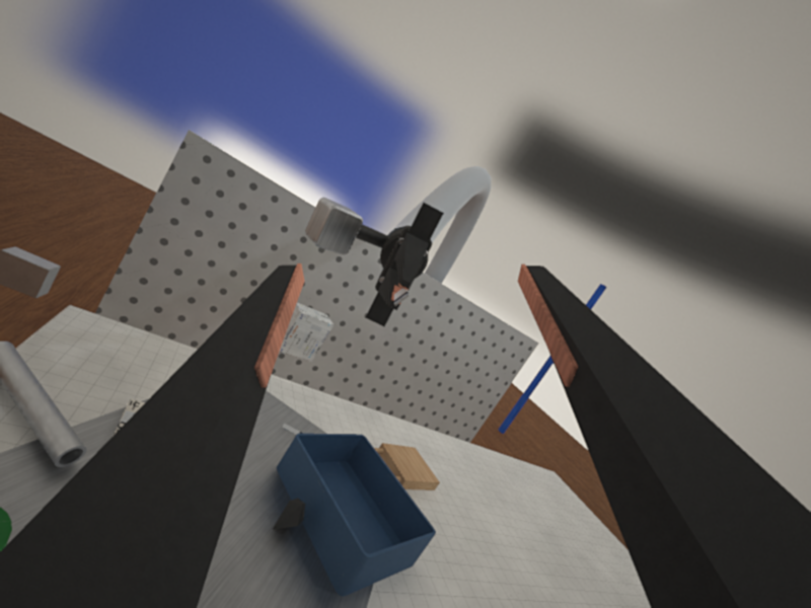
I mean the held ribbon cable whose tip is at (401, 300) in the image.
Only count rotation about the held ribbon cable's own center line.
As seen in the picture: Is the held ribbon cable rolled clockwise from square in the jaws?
yes
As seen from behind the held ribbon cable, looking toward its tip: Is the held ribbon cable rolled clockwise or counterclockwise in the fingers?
counterclockwise
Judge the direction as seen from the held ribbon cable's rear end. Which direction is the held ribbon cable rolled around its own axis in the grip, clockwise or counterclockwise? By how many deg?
26° counterclockwise
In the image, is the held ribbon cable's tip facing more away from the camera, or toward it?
toward
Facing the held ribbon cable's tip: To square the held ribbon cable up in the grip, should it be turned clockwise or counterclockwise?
counterclockwise
